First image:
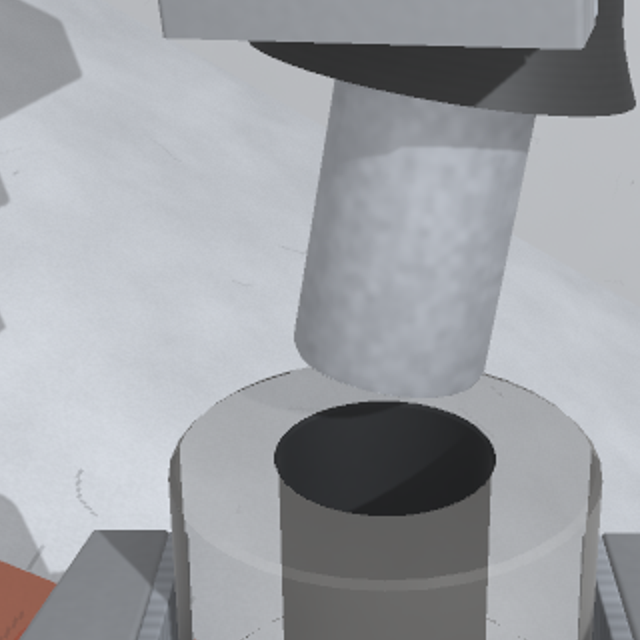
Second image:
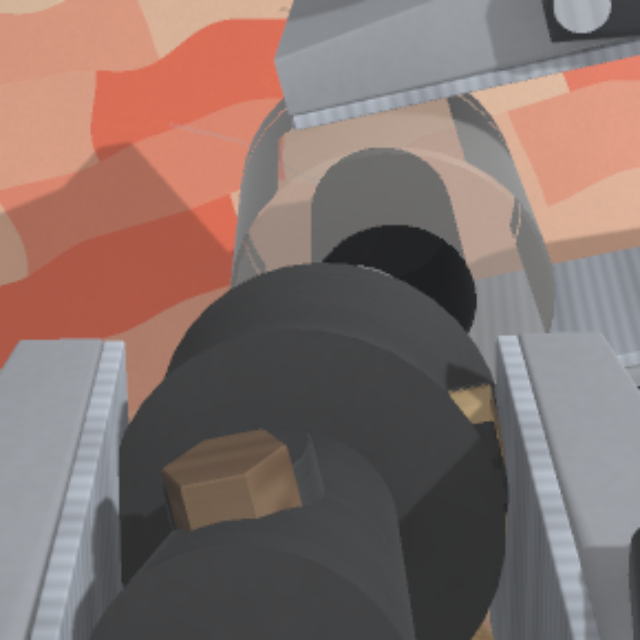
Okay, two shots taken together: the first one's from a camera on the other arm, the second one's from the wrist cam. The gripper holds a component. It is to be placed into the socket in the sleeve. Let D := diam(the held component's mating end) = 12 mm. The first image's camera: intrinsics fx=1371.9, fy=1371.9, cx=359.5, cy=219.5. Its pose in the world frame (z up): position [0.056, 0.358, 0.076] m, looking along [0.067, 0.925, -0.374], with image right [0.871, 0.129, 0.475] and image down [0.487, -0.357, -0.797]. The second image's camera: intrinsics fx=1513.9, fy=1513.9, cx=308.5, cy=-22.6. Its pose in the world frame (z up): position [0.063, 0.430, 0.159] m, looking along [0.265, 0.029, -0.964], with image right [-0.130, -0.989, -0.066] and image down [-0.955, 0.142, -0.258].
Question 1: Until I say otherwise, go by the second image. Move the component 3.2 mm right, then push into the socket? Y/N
No. Tilt the component's tail end 7 degrees right and 9 degrees farther from the camera, pivoting on its tip. Then make that move, and slide it straight in.
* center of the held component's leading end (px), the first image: (387, 358)
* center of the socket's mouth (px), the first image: (384, 454)
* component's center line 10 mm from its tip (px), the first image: (415, 205)
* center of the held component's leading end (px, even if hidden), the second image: (355, 338)
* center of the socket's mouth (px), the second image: (392, 302)
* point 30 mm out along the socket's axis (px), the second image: (421, 519)
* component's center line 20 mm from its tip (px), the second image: (326, 442)
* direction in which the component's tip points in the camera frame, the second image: [0.12, -0.10, 0.99]
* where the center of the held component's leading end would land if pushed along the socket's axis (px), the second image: (353, 310)
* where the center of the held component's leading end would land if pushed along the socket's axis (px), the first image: (387, 427)
